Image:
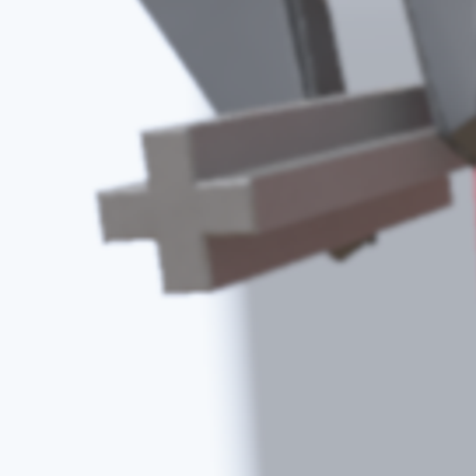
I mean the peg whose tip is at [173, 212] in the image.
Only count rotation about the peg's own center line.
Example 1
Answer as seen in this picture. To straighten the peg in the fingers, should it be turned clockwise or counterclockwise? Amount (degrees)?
30° counterclockwise
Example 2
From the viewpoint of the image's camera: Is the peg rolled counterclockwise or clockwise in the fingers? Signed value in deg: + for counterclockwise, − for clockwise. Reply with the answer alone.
-30
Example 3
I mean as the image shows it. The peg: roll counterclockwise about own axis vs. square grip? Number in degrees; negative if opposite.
-30
